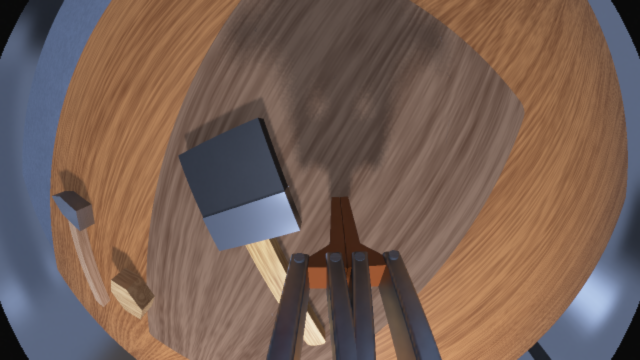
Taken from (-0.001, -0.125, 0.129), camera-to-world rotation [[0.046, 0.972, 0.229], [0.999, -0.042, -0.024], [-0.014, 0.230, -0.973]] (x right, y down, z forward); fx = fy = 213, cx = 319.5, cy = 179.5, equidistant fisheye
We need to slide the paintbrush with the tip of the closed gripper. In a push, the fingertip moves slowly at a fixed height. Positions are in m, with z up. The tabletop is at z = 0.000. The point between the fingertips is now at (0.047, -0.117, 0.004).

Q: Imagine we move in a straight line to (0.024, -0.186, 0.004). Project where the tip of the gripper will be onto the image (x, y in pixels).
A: (229, 178)

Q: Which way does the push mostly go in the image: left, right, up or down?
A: left

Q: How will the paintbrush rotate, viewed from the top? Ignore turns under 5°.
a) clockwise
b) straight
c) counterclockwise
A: c
